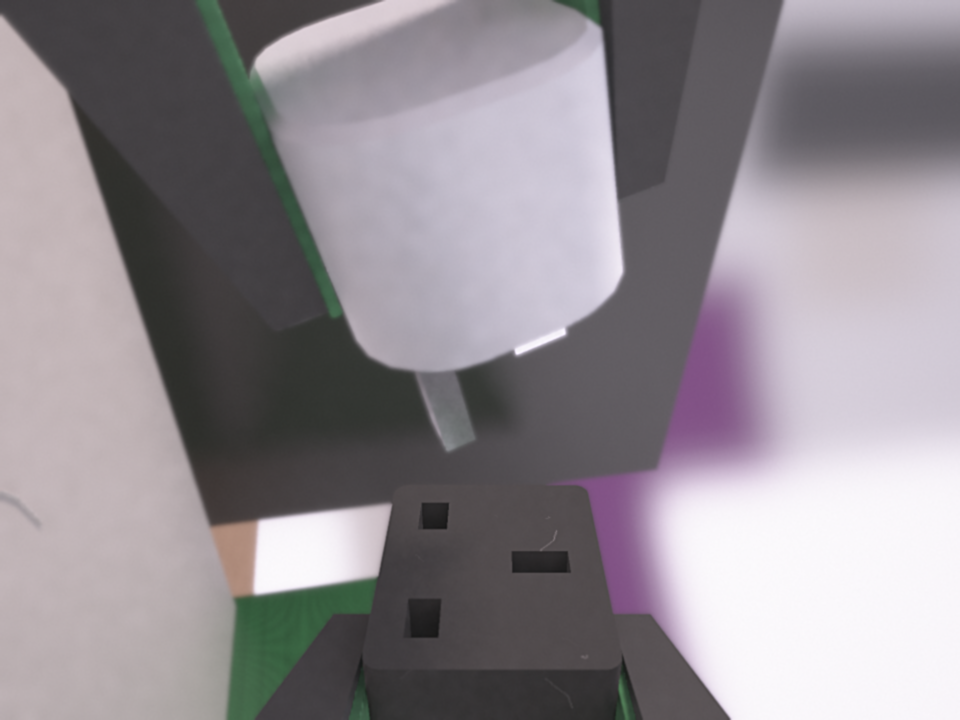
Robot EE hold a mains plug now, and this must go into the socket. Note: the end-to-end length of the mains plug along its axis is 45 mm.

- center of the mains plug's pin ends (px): (489, 359)
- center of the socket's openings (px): (491, 561)
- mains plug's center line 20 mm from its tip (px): (459, 242)
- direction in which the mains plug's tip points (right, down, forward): [0.20, 0.74, 0.64]
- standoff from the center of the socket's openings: 29.8 mm
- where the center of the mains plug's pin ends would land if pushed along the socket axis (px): (490, 522)
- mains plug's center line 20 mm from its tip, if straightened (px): (488, 224)
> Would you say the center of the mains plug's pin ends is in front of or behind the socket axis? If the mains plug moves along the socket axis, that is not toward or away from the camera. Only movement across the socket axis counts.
behind
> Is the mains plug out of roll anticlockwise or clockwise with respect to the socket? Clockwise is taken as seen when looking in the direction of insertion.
anticlockwise
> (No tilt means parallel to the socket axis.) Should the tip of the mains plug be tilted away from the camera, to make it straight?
No
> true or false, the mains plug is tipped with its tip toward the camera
false
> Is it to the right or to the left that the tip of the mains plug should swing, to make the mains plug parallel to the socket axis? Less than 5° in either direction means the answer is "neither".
left
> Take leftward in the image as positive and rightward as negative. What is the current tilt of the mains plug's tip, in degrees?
-11°
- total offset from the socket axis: 9.3 mm
